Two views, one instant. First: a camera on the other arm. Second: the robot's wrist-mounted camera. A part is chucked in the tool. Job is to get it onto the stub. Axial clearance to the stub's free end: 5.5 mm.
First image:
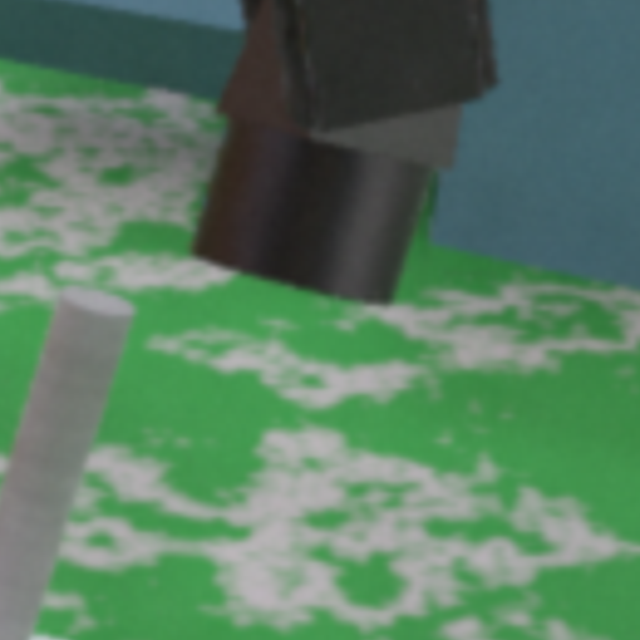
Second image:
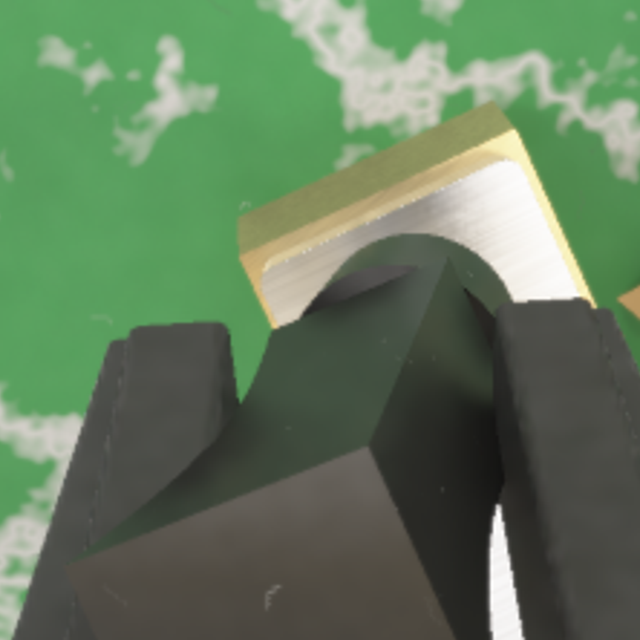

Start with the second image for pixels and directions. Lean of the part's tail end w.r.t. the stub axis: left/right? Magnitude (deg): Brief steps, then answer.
Leading end at (417, 333)
30 mm back along its center line: (360, 469)
If it were straight, that would be at (448, 469)
The difference has a component of 86.6 px left
At about 15.76 px/mm, that's 86.6 / 15.76 = 5.5 mm
Its tail end leans asin(5.5 / 30) = 11° that way, so its leading end points right
So: left, 11°

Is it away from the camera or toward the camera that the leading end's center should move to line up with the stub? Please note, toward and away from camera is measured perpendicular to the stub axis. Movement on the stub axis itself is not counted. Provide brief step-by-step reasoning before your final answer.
The second image: leading end at (417, 333), stub at (438, 480)
The first image: leading end at (288, 280), stub at (97, 300)
Let g be the gap along the axis, d the offset away from the second image's camera, and s the offset to the right in the second image
s ≈ 0.9 mm
In the second image it looks -12.6 mm out along the axis: 0.4 g + 0.92 d - 0.01 s = -12.6
In the first image it looks 6.4 mm out along the axis: 0.96 g - 0.08 d - 0.26 s = 6.4
Solving: g = 5.6 mm, d = -16.1 mm
So: away

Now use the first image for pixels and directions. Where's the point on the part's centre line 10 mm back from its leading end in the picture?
(321, 172)

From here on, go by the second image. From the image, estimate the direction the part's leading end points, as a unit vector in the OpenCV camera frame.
[0.14, -0.07, 0.99]

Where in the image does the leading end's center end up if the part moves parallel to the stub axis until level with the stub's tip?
(413, 316)

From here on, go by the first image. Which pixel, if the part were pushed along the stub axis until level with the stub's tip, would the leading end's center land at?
(269, 336)

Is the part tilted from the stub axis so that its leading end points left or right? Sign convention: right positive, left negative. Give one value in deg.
2

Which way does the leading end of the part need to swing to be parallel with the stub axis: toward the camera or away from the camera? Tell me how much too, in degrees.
away, 11°

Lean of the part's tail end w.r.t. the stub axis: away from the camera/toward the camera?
away
